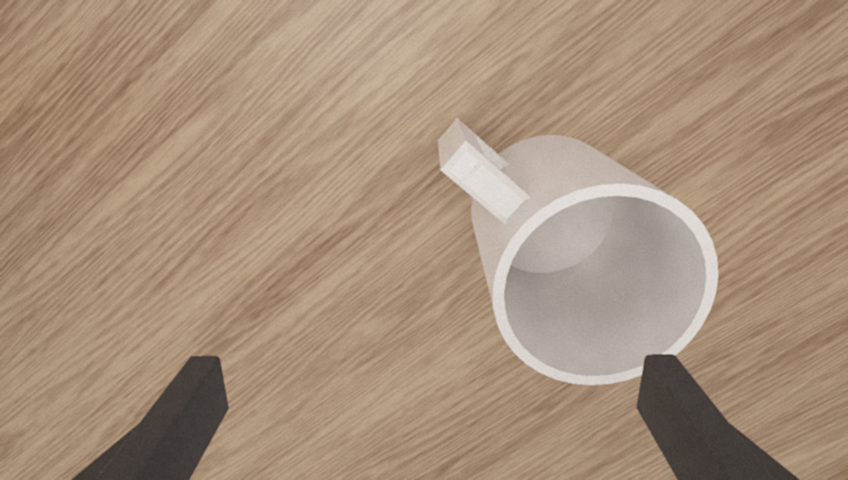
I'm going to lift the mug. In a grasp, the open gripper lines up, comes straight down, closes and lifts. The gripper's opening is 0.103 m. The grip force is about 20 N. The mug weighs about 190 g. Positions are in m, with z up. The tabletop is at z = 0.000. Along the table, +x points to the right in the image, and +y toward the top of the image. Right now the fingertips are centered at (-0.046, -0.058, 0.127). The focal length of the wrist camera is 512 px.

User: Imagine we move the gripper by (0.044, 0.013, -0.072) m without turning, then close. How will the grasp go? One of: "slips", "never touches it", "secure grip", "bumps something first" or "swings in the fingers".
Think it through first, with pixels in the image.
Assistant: Open fingertips: (409, 235) and (688, 234)
Their height above the table: 0.055 m
Way in: clear.
The fingers overlap it by 0.033 m from their tips.
Width at the pads: 0.069 m
Once gripped, the pads press on it head-on.
Weight: about 190 g
Center of mass: (553, 227), 0.004 m horizontally from the middle of where it's gripped
The pads can hold that.
Answer: secure grip
